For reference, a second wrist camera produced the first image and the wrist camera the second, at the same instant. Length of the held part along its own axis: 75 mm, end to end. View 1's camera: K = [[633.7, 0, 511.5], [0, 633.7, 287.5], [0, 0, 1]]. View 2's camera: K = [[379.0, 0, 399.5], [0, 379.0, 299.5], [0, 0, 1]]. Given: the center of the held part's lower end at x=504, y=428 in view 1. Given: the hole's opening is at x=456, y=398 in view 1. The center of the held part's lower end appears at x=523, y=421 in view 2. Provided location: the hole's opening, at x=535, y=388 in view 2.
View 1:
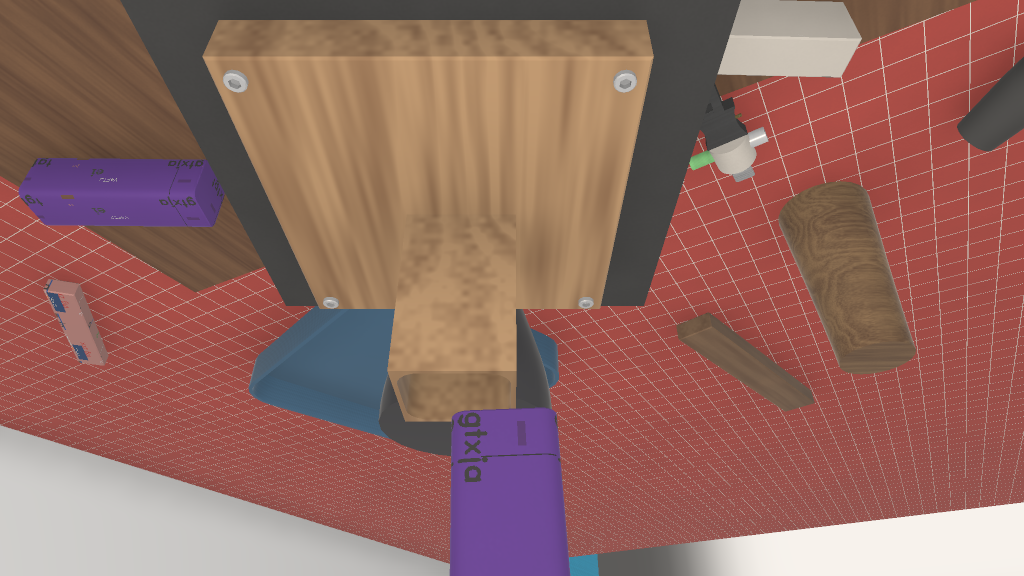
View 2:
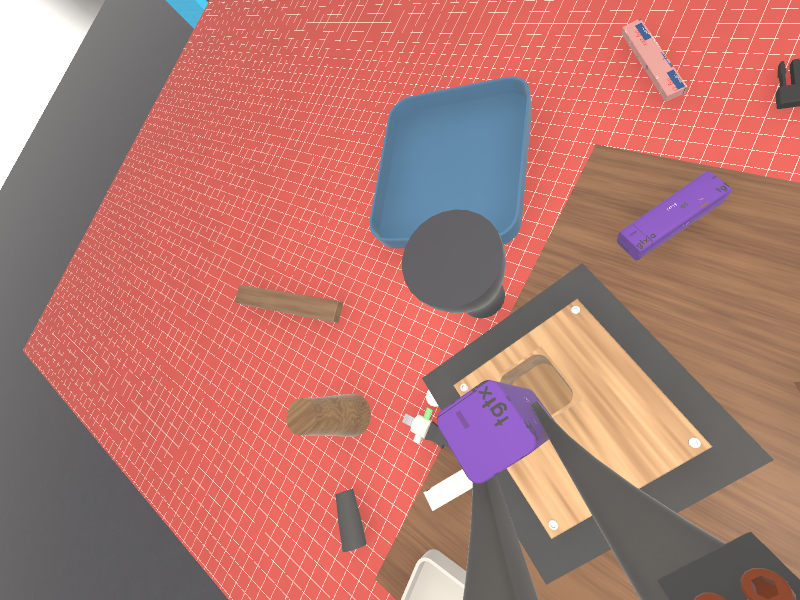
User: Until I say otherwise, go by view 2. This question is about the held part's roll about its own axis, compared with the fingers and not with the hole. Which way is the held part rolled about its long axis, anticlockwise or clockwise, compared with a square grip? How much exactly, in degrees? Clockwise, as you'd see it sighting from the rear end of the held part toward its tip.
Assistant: 0 deg
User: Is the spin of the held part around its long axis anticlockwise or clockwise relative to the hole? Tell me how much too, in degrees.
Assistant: 0 deg
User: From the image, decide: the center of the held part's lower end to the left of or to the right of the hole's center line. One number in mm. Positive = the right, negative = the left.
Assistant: -5.3
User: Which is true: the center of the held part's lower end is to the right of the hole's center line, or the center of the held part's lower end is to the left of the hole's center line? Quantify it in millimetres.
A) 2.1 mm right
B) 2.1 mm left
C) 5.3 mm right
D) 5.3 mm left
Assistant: D
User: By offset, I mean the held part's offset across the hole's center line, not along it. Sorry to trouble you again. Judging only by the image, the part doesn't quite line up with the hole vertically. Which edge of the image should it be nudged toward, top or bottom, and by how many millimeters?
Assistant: Top, 15.1 mm
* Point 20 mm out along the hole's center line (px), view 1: x=452, y=475
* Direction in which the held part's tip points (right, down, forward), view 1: [-0.04, -0.83, 0.55]
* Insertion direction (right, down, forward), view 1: [0.00, -0.82, 0.57]
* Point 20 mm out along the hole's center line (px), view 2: x=530, y=386
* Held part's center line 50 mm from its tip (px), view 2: x=500, y=426
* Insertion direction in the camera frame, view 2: [0.41, 0.25, 0.88]
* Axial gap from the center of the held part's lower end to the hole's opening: 12.1 mm
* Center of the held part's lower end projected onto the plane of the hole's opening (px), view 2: x=526, y=420
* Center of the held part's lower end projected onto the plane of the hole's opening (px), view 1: x=504, y=380
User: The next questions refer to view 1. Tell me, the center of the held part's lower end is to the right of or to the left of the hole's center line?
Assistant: Right
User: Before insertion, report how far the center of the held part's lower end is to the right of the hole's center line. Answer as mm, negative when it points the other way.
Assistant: 12.0
